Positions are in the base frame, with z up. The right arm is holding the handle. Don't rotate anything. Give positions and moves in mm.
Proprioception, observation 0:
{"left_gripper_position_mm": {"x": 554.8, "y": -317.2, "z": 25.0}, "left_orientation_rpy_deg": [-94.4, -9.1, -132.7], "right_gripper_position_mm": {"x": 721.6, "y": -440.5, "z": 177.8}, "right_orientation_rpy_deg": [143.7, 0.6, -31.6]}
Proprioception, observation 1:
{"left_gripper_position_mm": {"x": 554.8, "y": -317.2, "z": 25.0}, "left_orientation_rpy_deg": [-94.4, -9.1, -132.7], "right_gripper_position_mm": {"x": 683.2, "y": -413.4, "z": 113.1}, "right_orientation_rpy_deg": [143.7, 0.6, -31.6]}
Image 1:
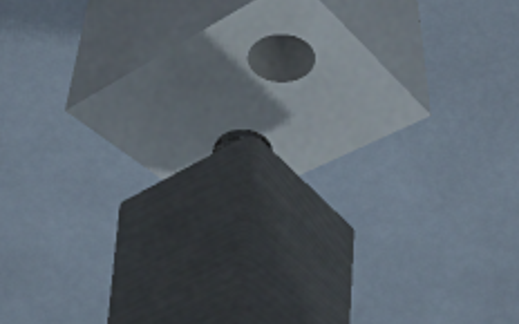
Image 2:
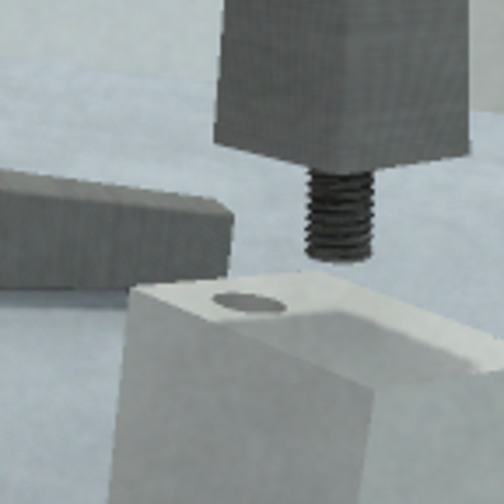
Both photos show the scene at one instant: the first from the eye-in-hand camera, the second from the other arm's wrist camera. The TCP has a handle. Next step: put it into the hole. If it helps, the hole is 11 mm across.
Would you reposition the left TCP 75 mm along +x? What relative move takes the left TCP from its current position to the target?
{"x": 75.0, "y": 0.0, "z": 0.0}
